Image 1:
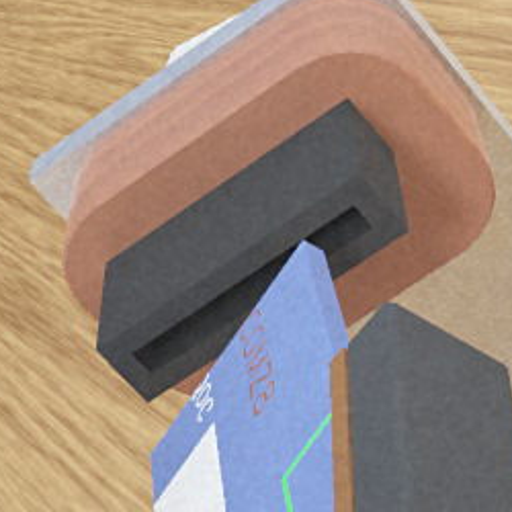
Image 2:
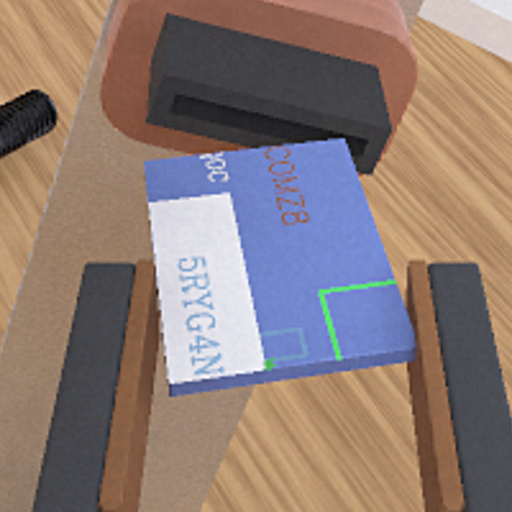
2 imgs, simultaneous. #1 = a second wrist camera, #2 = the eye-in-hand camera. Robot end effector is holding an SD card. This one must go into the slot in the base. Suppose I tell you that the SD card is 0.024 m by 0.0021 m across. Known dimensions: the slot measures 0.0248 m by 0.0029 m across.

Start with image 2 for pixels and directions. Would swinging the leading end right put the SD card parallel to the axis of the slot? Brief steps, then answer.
Leading end at [245, 155]
30 mm back along its center line: [292, 355]
If it were straight, that would be at [254, 355]
The difference has a component of 37.3 px right
At about 10.45 px/mm, that's 37.3 / 10.45 = 3.6 mm
Its back end leans asin(3.6 / 30) = 7° that way, so its leading end points left
Answer: Yes
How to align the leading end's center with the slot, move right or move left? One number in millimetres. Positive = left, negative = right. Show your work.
Leading end at [245, 155], slot at [270, 126]
Gap along the axis ≈ 4.8 mm
Pushed straight in, it lands at [244, 130]
Its miss has a component of 26.3 px left
Scale that way ≈ 8.17 px/mm
Offset = 26.3 / 8.17 = 3.2 mm
Answer: -3.2
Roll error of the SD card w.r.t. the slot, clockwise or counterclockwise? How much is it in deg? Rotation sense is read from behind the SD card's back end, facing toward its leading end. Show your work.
Across its leading end, its midline runs from [144, 167] to [343, 144]
Matched to the slot, that would run from [147, 140] to [338, 169]
So it's rolled about 19° counterclockwise
Answer: Counterclockwise, 19°
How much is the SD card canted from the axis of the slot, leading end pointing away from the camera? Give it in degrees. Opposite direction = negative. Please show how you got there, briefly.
If it were straight, the SD card would be seen about 38° from end-on
It's seen about 40° from end-on
Its back end leans 40 - 38 = 2° farther from the camera, so its leading end points closer to the camera
Answer: -2
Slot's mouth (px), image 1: [250, 291]
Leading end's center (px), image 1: [235, 352]
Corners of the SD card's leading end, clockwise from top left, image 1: [302, 238], [323, 250], [170, 462], [150, 452]
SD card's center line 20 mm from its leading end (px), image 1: [259, 496]
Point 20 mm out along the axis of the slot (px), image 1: [255, 443]
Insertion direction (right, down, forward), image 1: [-0.04, -0.37, 0.93]
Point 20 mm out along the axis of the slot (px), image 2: [279, 241]
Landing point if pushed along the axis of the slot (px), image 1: [235, 319]
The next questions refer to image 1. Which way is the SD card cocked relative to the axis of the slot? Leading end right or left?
Left
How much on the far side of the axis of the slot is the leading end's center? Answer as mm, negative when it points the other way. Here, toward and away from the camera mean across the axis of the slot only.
2.9
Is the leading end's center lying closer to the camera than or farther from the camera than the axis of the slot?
Farther
